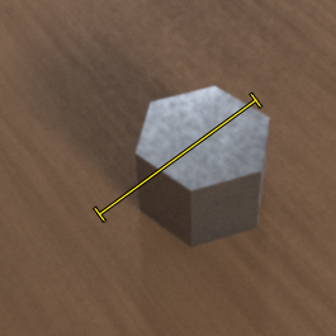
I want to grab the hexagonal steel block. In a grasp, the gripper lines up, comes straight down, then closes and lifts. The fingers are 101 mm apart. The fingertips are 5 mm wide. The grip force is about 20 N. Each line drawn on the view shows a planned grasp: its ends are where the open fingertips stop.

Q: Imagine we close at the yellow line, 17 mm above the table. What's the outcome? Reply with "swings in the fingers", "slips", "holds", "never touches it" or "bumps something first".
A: holds
